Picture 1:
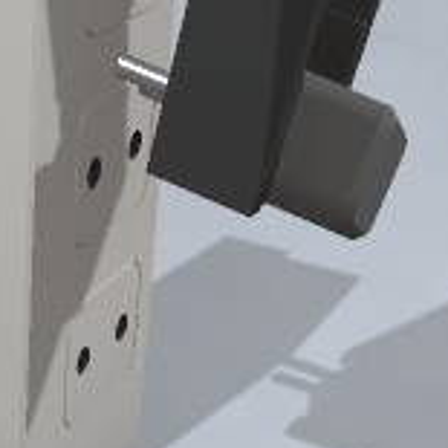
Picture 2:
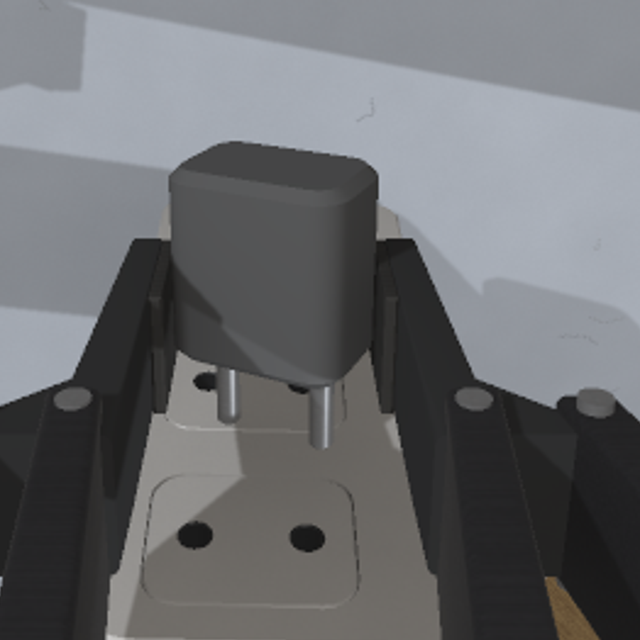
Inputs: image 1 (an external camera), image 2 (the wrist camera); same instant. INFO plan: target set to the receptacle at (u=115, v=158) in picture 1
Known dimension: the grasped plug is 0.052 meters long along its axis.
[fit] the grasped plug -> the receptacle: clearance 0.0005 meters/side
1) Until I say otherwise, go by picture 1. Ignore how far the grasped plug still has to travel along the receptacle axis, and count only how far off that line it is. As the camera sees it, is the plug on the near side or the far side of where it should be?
the near side
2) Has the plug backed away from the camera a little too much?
No
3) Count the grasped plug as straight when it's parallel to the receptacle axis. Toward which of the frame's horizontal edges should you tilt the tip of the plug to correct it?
Toward the bottom edge
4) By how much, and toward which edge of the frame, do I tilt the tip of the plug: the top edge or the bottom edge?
9° toward the bottom edge
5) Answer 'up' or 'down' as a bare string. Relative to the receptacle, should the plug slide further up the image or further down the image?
down
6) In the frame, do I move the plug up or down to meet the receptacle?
down
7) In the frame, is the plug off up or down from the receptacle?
up
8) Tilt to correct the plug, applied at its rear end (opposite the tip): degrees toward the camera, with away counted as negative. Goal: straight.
5°
